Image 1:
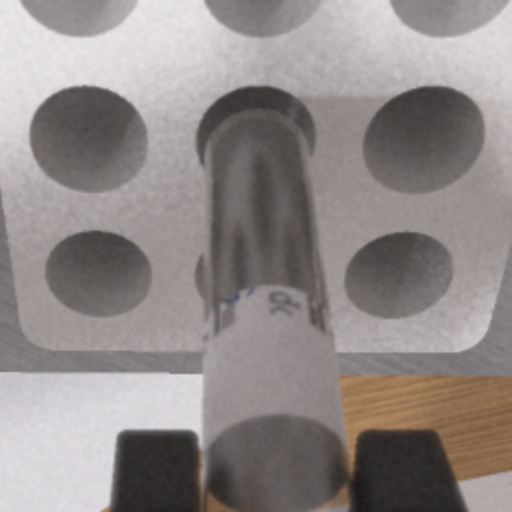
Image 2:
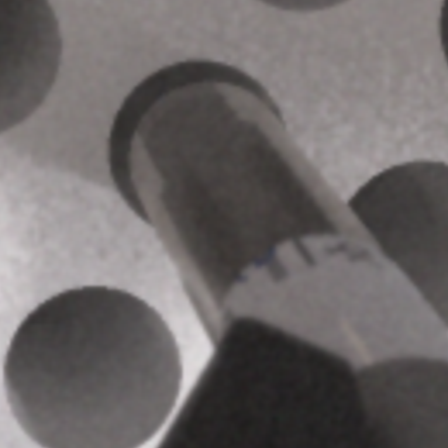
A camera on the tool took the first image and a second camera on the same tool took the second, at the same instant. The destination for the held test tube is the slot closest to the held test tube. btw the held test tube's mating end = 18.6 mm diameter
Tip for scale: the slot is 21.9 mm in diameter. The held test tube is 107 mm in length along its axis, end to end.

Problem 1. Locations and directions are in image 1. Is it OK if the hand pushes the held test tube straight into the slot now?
Not yet. Tilt the held test tube's back end 3° further from the camera, pivoting on its tip. Then slide it straight in.
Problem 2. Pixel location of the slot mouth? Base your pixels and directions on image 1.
[255, 141]
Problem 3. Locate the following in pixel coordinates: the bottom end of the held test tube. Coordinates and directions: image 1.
[256, 155]
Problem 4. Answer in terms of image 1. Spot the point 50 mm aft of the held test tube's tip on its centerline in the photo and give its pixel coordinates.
[266, 325]
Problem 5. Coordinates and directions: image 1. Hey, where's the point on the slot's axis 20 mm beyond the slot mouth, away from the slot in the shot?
[259, 205]
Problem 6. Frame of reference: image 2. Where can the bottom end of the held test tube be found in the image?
[206, 155]
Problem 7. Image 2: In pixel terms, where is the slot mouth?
[198, 149]
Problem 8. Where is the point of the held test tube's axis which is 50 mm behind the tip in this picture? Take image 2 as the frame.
[311, 321]
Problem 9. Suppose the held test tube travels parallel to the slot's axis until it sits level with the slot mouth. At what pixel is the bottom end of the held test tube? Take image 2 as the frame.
[199, 147]
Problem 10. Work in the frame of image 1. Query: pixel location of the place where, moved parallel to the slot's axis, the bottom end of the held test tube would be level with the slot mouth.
[255, 143]
